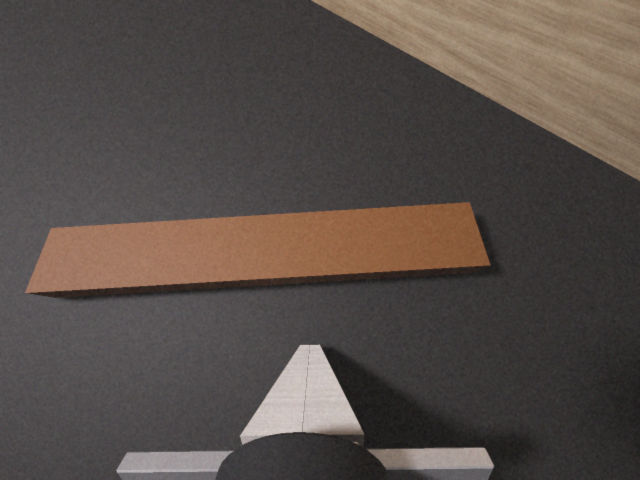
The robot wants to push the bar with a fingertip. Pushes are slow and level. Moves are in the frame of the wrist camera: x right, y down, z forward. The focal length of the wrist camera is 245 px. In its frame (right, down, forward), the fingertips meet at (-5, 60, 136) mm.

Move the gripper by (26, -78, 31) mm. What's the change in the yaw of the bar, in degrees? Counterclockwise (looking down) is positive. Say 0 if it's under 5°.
18
